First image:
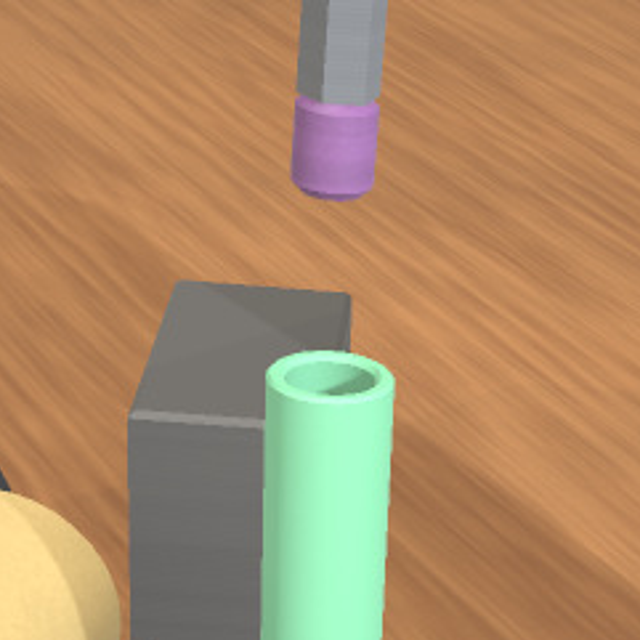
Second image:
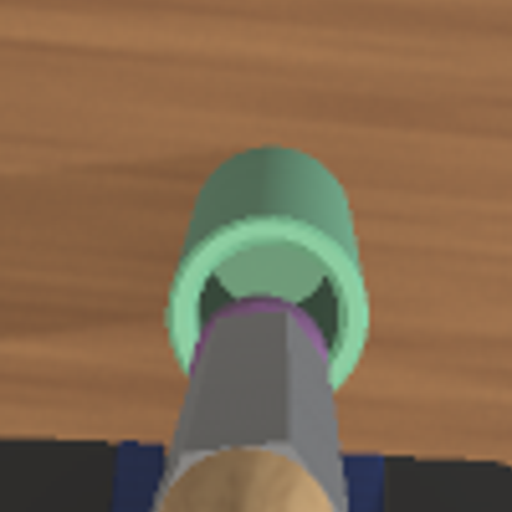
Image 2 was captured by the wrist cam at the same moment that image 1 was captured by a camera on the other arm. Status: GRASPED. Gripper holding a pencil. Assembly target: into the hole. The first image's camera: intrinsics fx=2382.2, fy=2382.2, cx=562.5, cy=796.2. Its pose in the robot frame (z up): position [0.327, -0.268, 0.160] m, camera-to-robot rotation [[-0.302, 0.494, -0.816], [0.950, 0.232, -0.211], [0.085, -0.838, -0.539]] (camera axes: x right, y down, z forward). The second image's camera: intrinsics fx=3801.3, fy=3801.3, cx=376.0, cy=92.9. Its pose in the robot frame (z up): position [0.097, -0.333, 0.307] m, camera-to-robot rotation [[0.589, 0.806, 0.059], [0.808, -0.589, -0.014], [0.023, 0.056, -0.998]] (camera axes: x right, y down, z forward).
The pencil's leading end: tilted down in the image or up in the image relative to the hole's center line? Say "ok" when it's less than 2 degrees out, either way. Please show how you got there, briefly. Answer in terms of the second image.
Leading end at (260,360)
50 mm back along its center line: (252,450)
If it were straight, that would be at (252,497)
The difference has a component of 47.4 px up in the image
At about 21.63 px/mm, that's 47.4 / 21.63 = 2.2 mm
Its back end leans asin(2.2 / 50) = 3° that way, so its leading end points down in the image
So: Down

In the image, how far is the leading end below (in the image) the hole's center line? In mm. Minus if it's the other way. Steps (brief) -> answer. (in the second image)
Leading end at (260,360), hole at (267,317)
Gap along the axis ≈ 18.8 mm
Pushed straight in, it lands at (262,323)
Its miss has a component of 6.7 px down in the image
Scale that way ≈ 15.55 px/mm
Offset = 6.7 / 15.55 = 0.4 mm
So: 0.4
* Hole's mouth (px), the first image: (330,374)
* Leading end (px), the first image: (331,191)
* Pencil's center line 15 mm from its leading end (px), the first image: (342,32)
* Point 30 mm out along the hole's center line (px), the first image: (340,75)
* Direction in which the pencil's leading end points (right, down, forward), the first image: [-0.12, 0.85, 0.52]
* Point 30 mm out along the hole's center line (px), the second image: (264,378)
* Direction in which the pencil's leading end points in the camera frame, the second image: [-0.02, -0.01, 1.00]
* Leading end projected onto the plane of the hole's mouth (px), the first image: (325,374)

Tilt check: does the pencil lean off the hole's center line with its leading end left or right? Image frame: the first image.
Left

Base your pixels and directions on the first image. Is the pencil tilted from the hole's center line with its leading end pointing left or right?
Left
